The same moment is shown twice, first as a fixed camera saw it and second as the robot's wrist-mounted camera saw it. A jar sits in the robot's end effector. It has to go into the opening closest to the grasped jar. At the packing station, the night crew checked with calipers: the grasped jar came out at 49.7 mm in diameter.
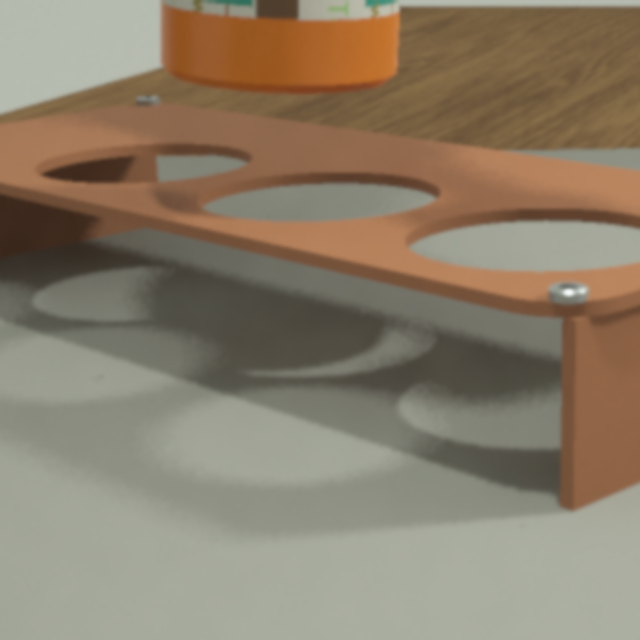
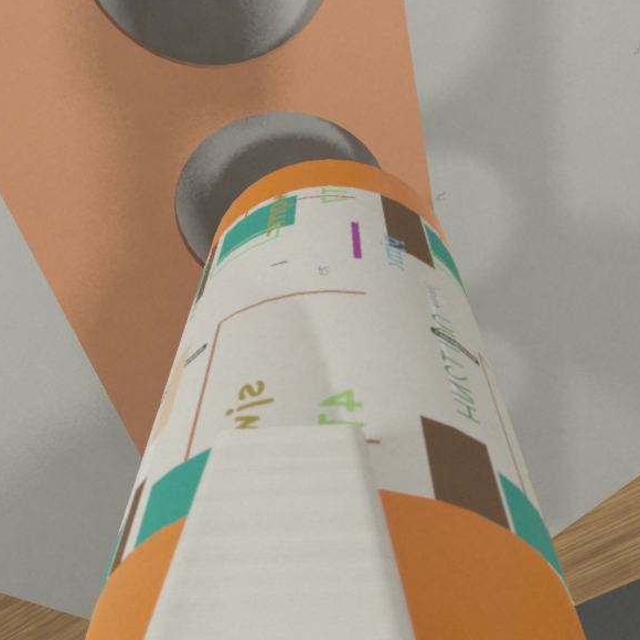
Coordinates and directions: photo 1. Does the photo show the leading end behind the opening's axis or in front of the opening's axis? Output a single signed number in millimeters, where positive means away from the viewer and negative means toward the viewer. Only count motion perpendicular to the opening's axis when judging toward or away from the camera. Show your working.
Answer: Photo 1: leading end at (278, 74), opening at (319, 195)
Photo 2: leading end at (329, 265), opening at (283, 212)
Let g be the gap along the axis, d the offset away from photo 1's camera, and s the offset to the right in photo 1
s ≈ -7.6 mm
In photo 1 it looks 25.3 mm out along the axis: 0.98 g + 0.2 d = 25.3
In photo 2 it looks 11.0 mm out along the axis: 0.5 g + 0.78 d - 0.38 s = 11.0
Solving: g = 27.3 mm, d = -7.1 mm
Answer: -7.1

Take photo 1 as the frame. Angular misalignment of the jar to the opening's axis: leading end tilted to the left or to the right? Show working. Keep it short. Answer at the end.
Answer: Leading end at (278, 74)
10 mm back along its center line: (279, 26)
If it were straight, that would be at (276, 26)
The difference has a component of 3.6 px to the right
At about 4.79 px/mm, that's 3.6 / 4.79 = 0.8 mm
Its back end leans asin(0.8 / 10) = 5° that way, so its leading end points to the left
Answer: Left

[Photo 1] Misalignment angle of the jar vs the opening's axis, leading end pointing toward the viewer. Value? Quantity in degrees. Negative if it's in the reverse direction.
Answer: -2
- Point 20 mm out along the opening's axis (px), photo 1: (315, 103)
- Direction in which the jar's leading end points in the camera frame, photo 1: [-0.04, 0.92, 0.39]
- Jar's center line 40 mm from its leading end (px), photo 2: (331, 397)
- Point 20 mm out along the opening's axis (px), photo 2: (282, 257)
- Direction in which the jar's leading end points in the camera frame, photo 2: [0.01, -0.45, 0.89]
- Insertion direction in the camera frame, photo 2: [-0.04, -0.50, 0.86]
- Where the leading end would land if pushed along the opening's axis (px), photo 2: (323, 202)
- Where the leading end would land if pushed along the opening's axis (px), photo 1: (284, 203)
